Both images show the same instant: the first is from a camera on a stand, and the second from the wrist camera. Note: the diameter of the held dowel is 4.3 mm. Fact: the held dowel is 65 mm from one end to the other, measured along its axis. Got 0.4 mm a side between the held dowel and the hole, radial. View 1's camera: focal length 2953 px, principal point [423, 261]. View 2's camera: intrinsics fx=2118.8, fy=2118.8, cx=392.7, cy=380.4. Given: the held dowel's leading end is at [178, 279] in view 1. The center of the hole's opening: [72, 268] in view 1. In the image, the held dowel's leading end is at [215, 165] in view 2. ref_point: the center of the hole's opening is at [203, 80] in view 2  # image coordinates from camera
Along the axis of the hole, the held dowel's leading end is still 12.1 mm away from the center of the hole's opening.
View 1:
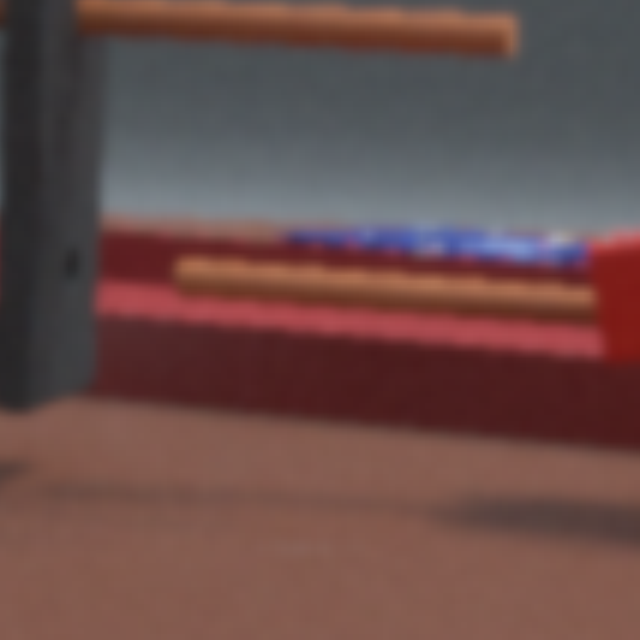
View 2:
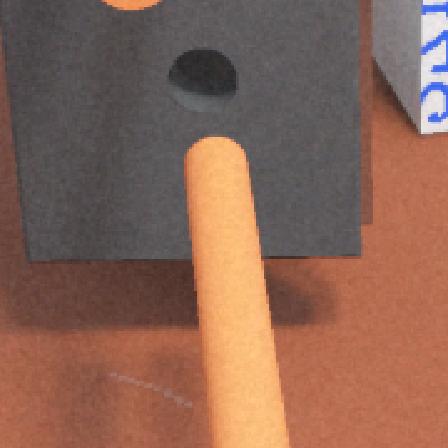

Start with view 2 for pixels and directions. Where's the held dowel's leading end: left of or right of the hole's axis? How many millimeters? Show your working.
Leading end at [215, 165], hole at [203, 80]
Gap along the axis ≈ 12.1 mm
Pushed straight in, it lands at [221, 87]
Its miss has a component of 18.7 px right
Scale that way ≈ 13.9 px/mm
Offset = 18.7 / 13.9 = 1.3 mm
Final answer: 1.3 mm right
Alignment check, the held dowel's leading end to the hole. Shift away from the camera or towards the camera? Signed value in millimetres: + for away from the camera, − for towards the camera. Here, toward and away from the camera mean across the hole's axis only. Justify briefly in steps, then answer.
View 2: leading end at [215, 165], hole at [203, 80]
View 1: leading end at [178, 279], hole at [72, 268]
Let g be the gap along the axis, d the offset away from view 2's camera, and s the offset to the right in view 2
s ≈ 1.3 mm
In view 2 it looks 5.6 mm out along the axis: 0.43 g + 0.9 d - 0.01 s = 5.6
In view 1 it looks 12.0 mm out along the axis: 0.96 g - 0.01 d + 0.28 s = 12.0
Solving: g = 12.1 mm, d = 0.4 mm
Final answer: -0.4
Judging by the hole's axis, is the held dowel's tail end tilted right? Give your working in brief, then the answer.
Leading end at [215, 165]
30 mm back along its center line: [247, 420]
If it were straight, that would be at [196, 414]
The difference has a component of 51.0 px right
At about 17.93 px/mm, that's 51.0 / 17.93 = 2.8 mm
Its tail end leans asin(2.8 / 30) = 5° that way, so its leading end points left
Final answer: yes
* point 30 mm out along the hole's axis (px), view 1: [332, 284]
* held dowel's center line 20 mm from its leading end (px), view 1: [354, 292]
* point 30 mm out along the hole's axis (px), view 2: [183, 294]
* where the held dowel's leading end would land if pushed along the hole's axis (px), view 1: [75, 272]
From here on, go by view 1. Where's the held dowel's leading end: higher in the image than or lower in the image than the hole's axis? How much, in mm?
0.5 mm lower
